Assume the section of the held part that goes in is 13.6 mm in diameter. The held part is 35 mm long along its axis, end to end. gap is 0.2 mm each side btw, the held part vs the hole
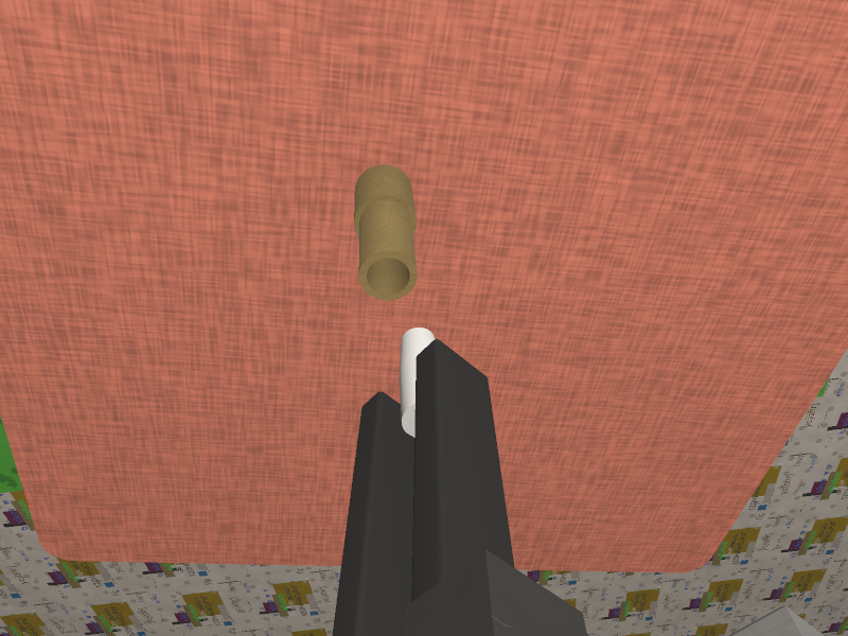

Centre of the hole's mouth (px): (388, 276)
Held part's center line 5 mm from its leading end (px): (419, 351)
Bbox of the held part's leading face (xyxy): [401, 327, 434, 354]
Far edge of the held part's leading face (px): (418, 354)
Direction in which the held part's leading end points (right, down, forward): [-0.09, -0.57, 0.82]
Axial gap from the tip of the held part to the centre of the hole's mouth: 23.3 mm
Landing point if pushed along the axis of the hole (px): (413, 298)
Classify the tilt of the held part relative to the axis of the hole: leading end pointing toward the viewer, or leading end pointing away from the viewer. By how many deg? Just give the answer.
1 degree away
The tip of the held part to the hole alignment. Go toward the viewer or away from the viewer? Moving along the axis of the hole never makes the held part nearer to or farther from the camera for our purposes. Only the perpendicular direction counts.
Toward
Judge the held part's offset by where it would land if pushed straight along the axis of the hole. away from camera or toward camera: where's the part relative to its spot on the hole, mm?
away from camera, 9.4 mm
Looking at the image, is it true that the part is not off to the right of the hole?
No
